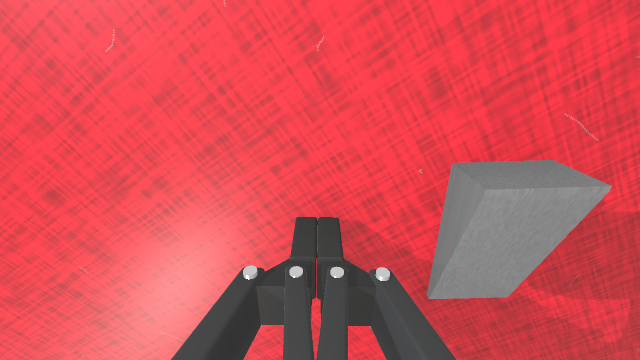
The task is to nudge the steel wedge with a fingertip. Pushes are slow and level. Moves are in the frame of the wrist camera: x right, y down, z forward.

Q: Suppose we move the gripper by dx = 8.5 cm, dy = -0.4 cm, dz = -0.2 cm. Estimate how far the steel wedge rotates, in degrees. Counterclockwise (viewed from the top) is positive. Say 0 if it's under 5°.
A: 0
